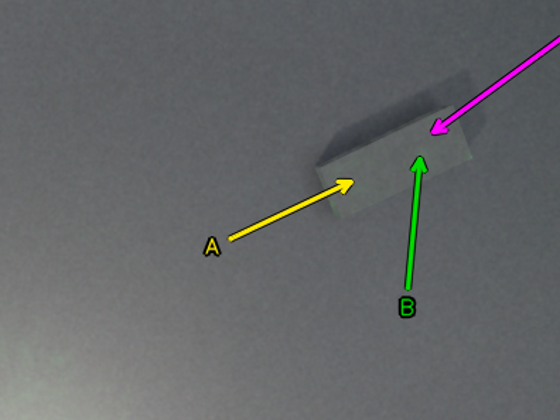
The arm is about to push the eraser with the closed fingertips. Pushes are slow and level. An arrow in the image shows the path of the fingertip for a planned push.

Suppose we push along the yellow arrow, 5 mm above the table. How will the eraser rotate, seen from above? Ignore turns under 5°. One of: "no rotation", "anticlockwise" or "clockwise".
no rotation
